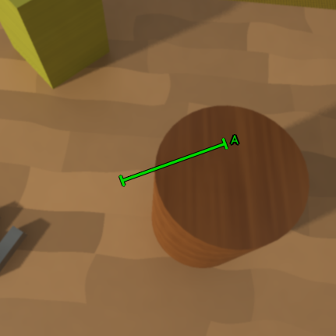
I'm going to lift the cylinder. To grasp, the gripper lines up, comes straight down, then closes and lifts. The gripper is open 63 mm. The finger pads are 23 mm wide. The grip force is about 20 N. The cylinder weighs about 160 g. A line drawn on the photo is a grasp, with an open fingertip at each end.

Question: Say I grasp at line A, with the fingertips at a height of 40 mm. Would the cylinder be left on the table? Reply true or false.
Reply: true
